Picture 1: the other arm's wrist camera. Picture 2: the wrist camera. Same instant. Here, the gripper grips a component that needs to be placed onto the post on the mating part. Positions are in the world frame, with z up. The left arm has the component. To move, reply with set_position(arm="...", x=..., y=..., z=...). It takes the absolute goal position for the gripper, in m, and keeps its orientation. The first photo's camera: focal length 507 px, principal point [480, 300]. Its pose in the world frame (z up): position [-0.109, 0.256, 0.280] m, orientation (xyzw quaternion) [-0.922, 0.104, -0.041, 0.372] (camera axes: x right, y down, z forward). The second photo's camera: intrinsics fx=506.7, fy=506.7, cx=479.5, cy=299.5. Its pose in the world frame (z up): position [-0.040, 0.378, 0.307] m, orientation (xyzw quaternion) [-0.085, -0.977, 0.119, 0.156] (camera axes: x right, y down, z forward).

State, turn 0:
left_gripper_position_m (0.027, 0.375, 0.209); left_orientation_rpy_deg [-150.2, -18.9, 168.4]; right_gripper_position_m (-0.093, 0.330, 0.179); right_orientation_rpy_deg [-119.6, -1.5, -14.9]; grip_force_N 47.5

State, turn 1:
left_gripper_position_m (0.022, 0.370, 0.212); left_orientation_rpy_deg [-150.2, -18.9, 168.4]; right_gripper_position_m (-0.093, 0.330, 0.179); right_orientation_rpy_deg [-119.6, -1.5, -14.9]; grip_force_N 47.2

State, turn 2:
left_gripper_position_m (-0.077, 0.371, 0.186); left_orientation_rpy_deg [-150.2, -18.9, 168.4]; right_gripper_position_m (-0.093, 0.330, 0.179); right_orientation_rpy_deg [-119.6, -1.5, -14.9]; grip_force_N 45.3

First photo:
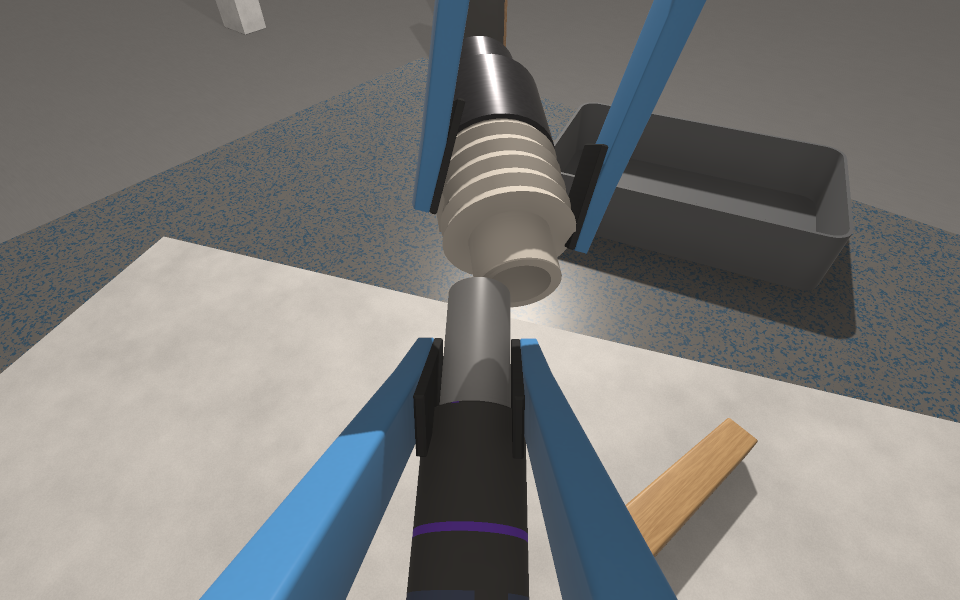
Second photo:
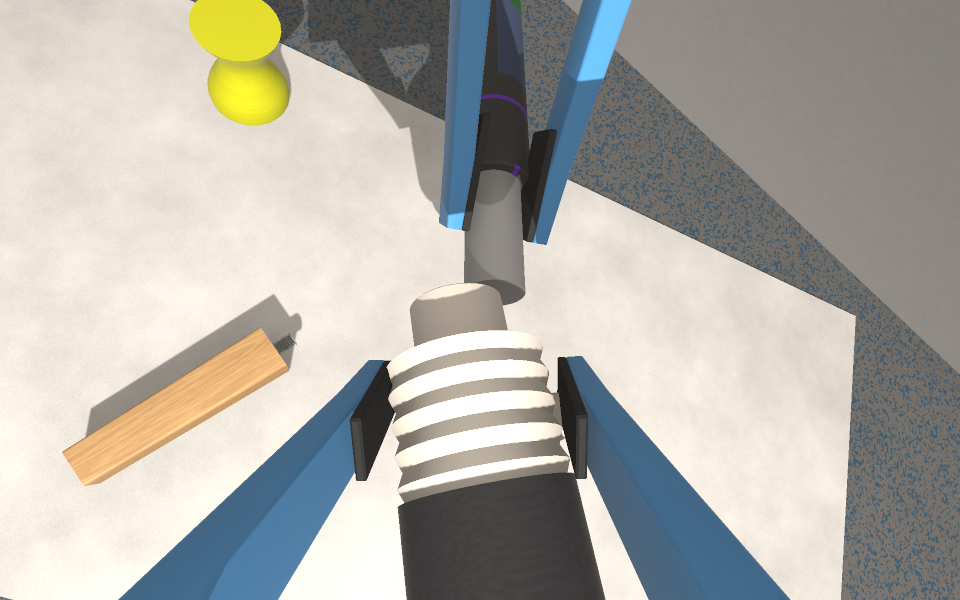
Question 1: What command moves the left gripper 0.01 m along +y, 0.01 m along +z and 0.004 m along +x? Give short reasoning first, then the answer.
Now at (-0.077, 0.371, 0.186)
Move by (0.004, 0.010, 0.010)
x: -0.077 + 0.004 = -0.073
y: 0.371 + 0.010 = 0.381
z: 0.186 + 0.010 = 0.196
Answer: set_position(arm="left", x=-0.073, y=0.381, z=0.196)
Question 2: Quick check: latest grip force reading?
45.3 N
